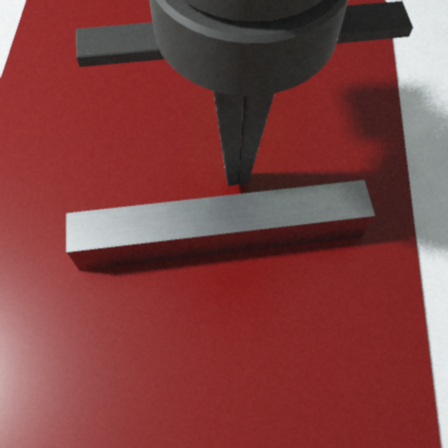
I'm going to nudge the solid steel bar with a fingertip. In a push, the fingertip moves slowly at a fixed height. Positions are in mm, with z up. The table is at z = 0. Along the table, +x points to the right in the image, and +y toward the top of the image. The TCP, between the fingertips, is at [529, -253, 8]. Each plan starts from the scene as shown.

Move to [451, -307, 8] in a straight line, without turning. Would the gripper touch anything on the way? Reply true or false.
true

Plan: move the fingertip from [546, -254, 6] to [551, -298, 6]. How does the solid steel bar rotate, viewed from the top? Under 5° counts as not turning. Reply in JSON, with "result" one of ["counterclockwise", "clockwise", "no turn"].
{"result": "clockwise"}

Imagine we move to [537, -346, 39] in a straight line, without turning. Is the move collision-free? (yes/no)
no

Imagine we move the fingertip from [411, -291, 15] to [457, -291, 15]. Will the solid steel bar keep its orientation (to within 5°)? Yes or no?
Yes

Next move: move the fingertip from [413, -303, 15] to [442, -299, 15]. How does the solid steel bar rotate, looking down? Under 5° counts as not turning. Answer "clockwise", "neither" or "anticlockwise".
neither

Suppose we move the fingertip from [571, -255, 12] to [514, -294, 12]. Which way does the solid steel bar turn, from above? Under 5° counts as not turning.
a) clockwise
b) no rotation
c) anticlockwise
a

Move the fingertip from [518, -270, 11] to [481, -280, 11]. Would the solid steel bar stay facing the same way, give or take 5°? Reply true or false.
true

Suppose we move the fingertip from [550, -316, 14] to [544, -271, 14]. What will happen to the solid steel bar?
It slides, and turns counterclockwise by about 20° (seen from above).

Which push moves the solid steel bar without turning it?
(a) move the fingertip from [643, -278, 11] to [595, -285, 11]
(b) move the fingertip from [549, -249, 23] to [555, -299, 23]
(a)

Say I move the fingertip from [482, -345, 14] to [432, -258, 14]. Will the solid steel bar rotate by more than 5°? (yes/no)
yes

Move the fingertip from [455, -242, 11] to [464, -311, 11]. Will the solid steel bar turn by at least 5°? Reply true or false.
true

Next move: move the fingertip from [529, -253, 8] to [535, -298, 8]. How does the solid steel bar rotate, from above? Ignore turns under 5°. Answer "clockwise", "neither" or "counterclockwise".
clockwise
